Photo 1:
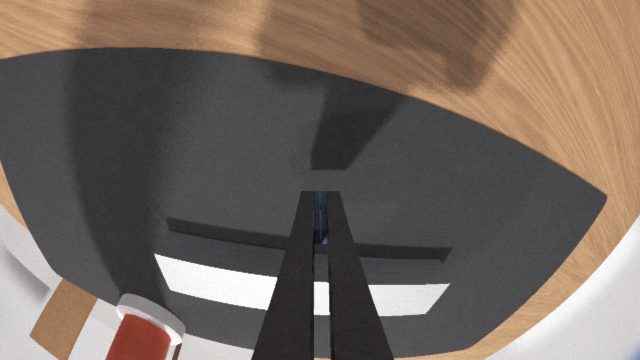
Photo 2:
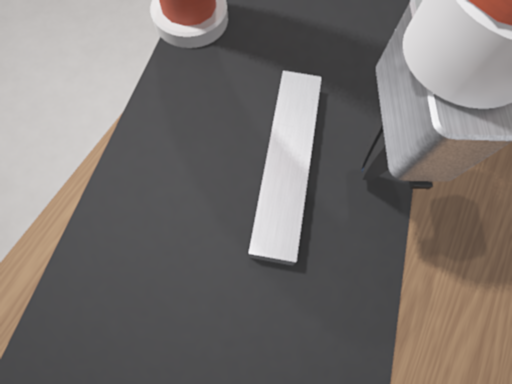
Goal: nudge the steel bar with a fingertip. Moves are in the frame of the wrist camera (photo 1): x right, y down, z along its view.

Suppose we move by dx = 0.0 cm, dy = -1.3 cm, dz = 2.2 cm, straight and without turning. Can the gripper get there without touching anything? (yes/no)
no

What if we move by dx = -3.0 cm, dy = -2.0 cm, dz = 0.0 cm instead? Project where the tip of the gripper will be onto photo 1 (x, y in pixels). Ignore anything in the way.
[258, 155]

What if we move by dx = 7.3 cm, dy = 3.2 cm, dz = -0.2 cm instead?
[459, 256]

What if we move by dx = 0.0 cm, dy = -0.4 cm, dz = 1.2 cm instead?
[320, 187]

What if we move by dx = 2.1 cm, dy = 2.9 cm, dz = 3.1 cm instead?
[354, 241]

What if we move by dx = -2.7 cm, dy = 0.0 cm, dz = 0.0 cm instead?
[263, 197]
